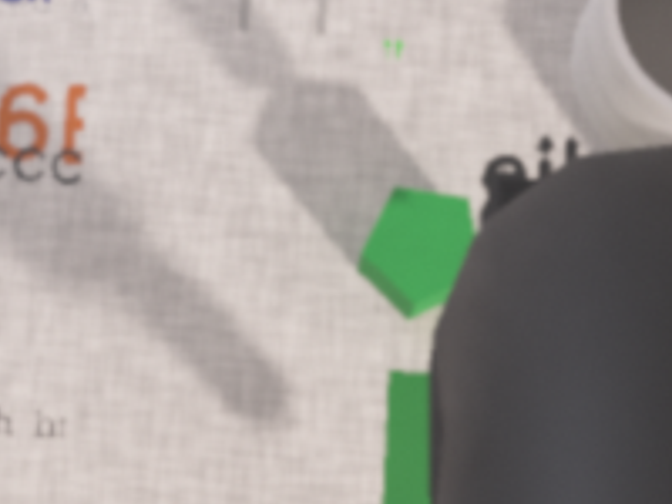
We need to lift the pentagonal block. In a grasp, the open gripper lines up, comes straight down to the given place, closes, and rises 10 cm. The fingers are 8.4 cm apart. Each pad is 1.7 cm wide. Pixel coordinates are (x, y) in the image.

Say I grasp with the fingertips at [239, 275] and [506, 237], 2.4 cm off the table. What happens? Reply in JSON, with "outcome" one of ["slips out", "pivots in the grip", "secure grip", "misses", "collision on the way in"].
{"outcome": "secure grip"}
